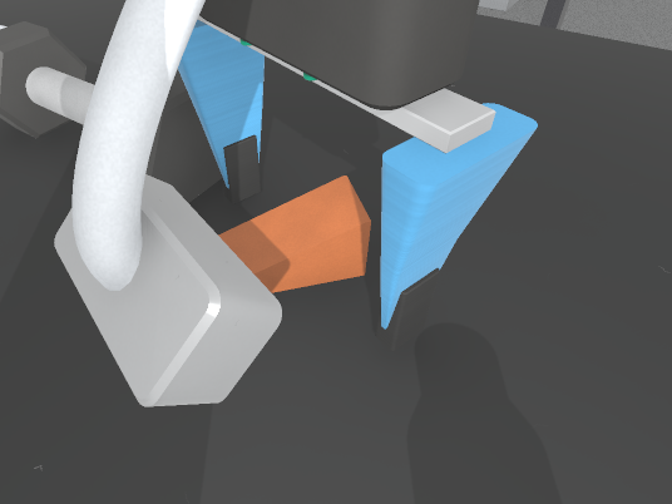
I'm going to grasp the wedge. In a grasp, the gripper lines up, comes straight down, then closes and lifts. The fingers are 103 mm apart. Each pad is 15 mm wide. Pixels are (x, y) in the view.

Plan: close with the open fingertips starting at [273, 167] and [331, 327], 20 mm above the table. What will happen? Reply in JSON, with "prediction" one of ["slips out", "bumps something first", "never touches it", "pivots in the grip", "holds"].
{"prediction": "holds"}
